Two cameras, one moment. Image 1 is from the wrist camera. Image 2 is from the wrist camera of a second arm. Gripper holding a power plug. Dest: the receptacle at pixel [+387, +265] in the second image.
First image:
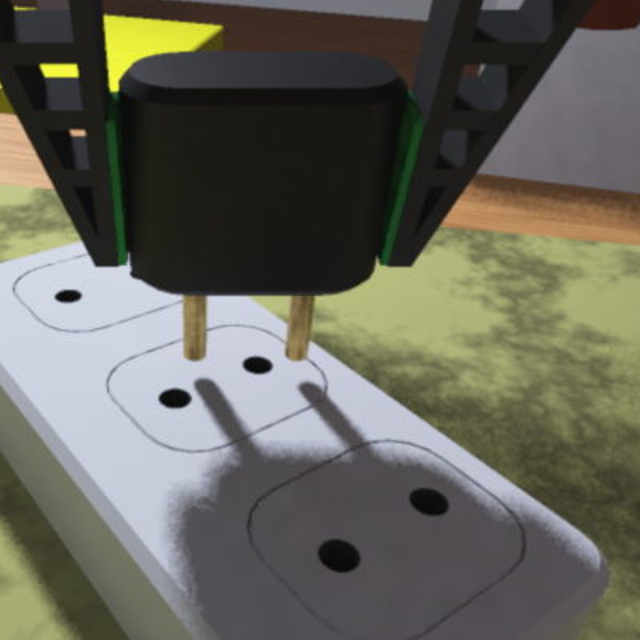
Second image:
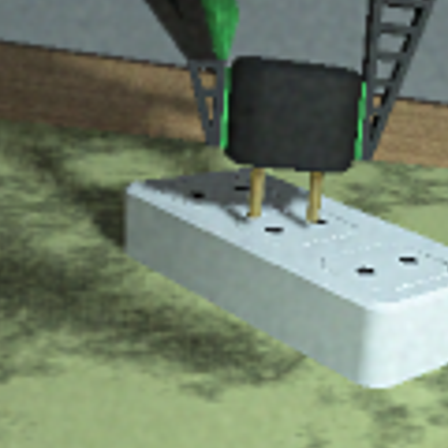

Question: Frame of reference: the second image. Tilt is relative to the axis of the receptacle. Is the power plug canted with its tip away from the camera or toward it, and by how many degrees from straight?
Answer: Tip toward the camera, 2°
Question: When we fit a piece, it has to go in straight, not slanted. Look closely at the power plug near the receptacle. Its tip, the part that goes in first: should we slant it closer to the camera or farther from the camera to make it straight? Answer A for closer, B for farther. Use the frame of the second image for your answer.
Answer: B
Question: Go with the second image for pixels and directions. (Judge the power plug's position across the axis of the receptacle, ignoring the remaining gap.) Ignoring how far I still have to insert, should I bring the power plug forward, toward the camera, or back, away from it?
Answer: I should bring it forward.
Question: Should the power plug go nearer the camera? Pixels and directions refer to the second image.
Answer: Yes
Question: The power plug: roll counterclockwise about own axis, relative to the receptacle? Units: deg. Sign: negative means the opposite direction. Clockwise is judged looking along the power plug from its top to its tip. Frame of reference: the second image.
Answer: -34
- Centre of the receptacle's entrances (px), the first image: (106, 284)
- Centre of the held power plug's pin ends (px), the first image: (245, 356)
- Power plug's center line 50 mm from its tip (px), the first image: (262, 75)
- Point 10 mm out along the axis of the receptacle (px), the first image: (104, 243)
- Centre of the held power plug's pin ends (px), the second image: (283, 219)
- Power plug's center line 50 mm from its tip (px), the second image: (298, 68)
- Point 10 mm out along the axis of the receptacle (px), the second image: (391, 235)
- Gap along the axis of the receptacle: 0.0033 m
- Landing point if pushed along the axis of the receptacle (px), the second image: (282, 228)
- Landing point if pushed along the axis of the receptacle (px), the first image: (244, 370)
